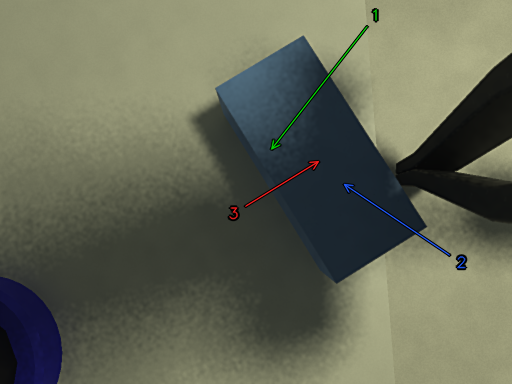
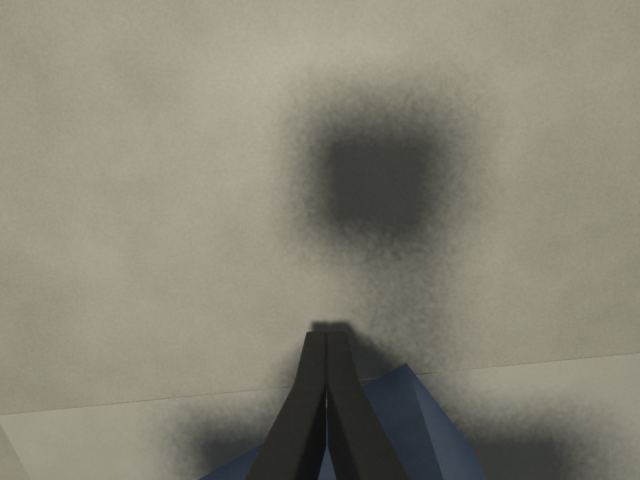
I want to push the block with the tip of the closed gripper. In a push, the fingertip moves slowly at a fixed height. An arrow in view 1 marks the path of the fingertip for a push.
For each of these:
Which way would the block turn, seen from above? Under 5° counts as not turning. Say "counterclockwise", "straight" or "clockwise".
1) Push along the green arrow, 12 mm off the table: counterclockwise
